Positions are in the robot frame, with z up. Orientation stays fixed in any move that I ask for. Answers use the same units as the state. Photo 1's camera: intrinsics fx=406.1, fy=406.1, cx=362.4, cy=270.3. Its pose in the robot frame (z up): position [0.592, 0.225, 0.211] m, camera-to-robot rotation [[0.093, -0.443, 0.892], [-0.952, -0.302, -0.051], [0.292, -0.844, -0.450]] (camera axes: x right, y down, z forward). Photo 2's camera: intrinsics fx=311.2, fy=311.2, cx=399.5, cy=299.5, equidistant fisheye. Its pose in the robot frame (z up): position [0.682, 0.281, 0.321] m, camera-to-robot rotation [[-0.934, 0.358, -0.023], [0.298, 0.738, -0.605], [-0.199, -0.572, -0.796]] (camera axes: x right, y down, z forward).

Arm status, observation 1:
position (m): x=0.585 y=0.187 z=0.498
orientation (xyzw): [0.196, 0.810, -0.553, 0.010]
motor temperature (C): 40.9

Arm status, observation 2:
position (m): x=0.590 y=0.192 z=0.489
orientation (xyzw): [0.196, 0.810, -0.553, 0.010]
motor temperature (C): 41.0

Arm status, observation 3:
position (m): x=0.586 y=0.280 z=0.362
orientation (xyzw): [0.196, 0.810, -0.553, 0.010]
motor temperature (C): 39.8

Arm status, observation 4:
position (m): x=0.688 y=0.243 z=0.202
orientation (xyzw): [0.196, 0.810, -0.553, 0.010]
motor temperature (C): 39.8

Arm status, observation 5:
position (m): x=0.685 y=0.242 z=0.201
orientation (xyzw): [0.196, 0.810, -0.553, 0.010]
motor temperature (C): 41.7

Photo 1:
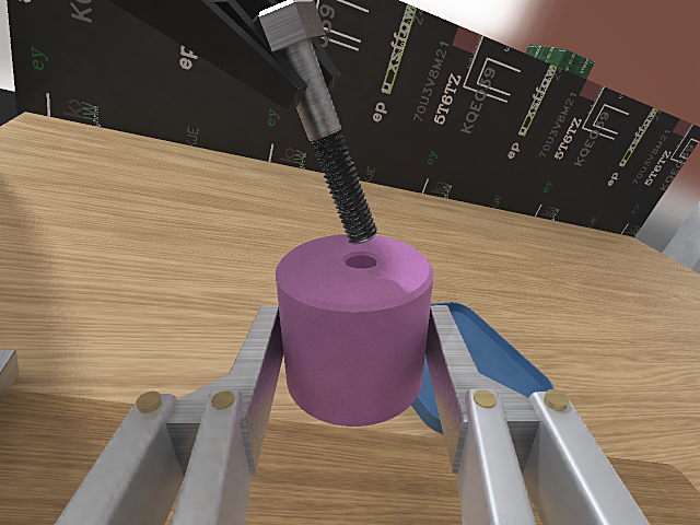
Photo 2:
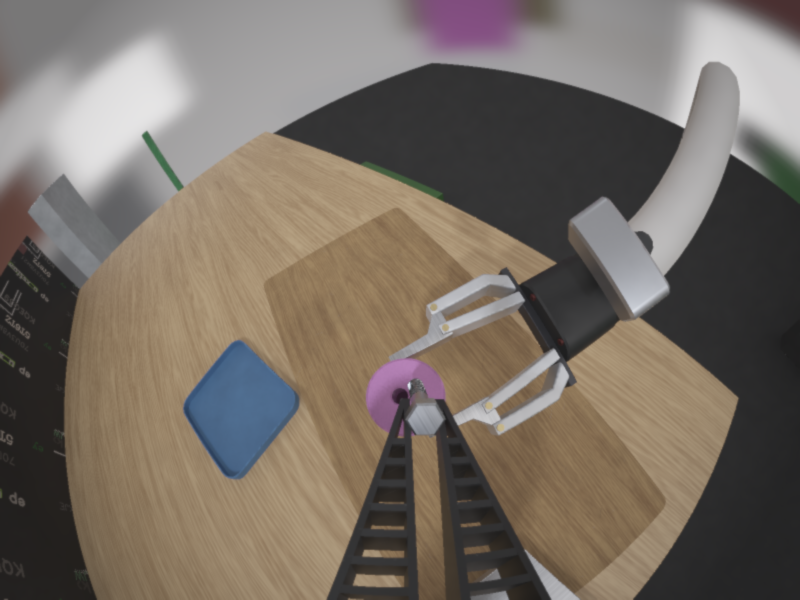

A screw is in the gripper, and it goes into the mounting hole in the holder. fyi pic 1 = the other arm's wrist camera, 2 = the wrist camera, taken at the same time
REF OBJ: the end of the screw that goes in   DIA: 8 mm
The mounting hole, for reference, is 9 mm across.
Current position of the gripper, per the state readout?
x=0.685 y=0.242 z=0.201

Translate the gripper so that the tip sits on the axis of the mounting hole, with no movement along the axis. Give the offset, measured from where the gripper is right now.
x=0.010 y=0.002 z=0.000

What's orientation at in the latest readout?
[0.196, 0.810, -0.553, 0.010]
